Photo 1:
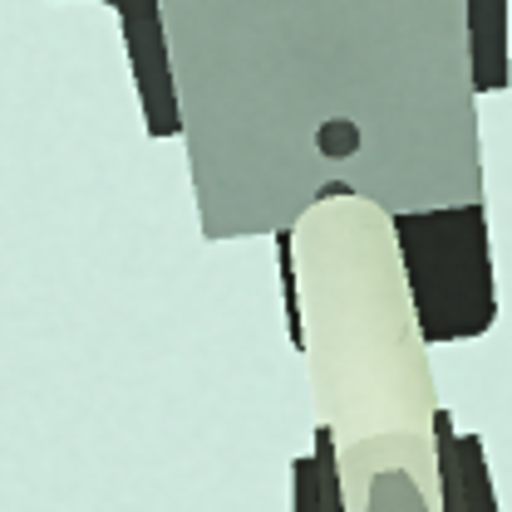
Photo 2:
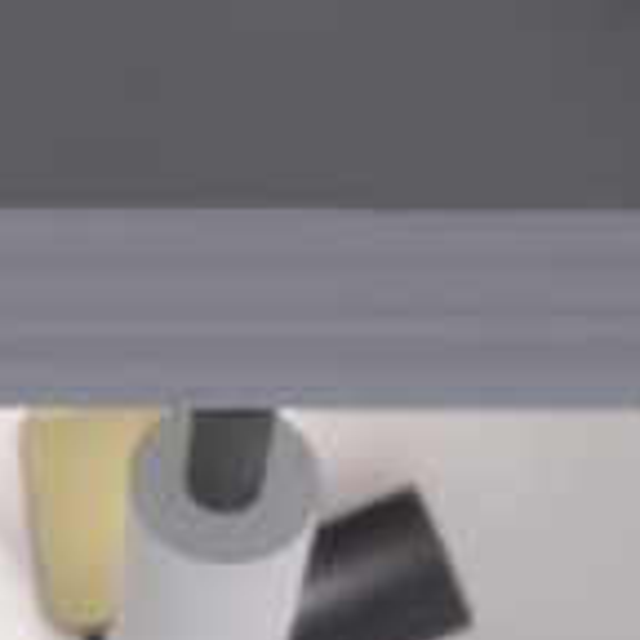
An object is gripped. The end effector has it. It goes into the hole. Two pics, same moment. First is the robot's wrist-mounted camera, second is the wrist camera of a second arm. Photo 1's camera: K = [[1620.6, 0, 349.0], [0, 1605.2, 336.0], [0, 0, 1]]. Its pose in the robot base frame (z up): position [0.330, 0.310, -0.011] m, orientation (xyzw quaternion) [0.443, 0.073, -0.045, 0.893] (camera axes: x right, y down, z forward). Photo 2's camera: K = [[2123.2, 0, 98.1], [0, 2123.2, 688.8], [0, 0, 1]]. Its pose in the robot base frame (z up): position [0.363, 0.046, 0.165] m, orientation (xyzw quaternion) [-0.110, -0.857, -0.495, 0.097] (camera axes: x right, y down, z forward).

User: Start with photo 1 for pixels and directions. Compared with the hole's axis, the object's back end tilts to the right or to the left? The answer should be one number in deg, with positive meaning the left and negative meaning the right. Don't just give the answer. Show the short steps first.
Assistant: Tip at [335, 198]
50 mm back along its center line: [383, 446]
If it were straight, that would be at [364, 438]
The difference has a component of 17.9 px to the right
At about 10.64 px/mm, that's 17.9 / 10.64 = 1.7 mm
Its back end leans asin(1.7 / 50) = 2° that way, so its tip points to the left
Answer: -2

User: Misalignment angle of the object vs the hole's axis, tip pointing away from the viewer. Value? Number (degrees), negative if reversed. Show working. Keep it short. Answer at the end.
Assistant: Tip at [335, 198]
50 mm back along its center line: [383, 446]
If it were straight, that would be at [364, 438]
The difference has a component of 10.3 px away from the viewer
At about 8.56 px/mm, that's 10.3 / 8.56 = 1.2 mm
Its back end leans asin(1.2 / 50) = 1° that way, so its tip points toward the viewer
Answer: -1

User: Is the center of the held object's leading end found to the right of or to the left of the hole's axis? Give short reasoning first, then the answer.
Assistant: Tip at [335, 198], hole at [338, 139]
Gap along the axis ≈ 17.4 mm
Pushed straight in, it lands at [327, 137]
Its miss has a component of 10.9 px to the left
Scale that way ≈ 7.74 px/mm
Offset = 10.9 / 7.74 = 1.4 mm
Answer: left
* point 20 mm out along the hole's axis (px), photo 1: [348, 210]
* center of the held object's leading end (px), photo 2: [239, 383]
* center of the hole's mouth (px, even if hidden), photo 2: [230, 202]
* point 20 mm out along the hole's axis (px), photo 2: [212, 414]
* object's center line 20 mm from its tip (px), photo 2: [212, 554]
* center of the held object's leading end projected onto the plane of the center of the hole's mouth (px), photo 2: [258, 194]
